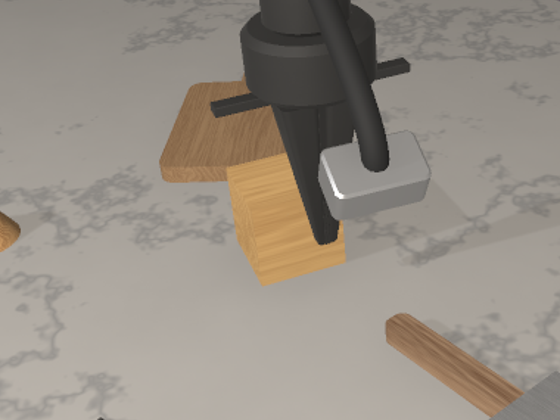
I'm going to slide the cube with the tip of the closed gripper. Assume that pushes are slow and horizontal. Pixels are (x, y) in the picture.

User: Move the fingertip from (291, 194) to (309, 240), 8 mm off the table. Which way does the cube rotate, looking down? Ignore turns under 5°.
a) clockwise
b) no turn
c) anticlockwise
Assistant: a
